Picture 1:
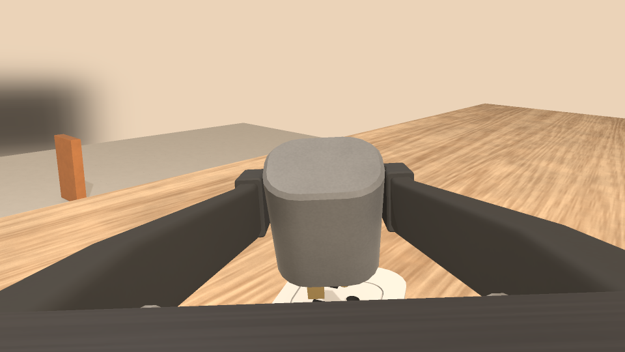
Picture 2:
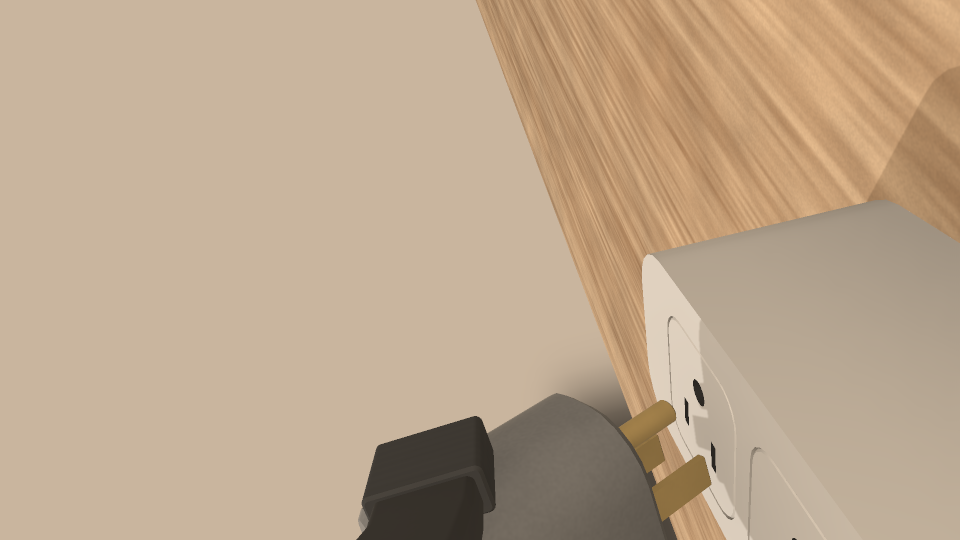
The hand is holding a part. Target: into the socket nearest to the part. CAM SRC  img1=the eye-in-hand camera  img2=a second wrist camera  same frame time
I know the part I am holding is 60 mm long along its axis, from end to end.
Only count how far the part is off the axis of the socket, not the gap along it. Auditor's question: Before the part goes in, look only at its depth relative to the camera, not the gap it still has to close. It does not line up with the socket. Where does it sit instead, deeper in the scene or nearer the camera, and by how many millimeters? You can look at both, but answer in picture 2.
Deeper in the scene, 3.0 mm
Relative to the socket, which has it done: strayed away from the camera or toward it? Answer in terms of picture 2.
away
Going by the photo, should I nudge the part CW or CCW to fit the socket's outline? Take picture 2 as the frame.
Nudge it 17° CW.
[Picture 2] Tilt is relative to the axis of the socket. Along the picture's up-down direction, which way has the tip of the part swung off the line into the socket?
Upward
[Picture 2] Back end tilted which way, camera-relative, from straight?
Toward the camera.
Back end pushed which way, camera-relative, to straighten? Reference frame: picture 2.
Away from the camera.
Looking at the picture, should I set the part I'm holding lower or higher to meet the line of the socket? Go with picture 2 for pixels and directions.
higher
